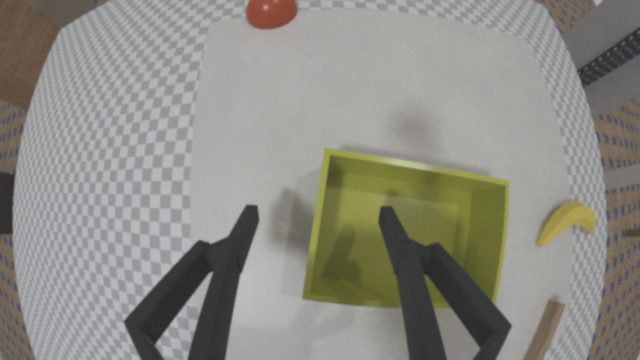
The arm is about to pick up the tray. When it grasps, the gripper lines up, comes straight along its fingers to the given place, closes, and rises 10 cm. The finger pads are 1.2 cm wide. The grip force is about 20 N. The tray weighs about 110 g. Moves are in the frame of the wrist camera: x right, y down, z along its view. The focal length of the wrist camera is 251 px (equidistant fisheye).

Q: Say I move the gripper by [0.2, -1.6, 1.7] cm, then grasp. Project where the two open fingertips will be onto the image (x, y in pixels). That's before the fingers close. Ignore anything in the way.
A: [267, 185] and [377, 187]

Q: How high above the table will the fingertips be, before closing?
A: 3.2 cm

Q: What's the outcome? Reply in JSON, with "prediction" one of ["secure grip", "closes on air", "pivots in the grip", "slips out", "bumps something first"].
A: {"prediction": "secure grip"}
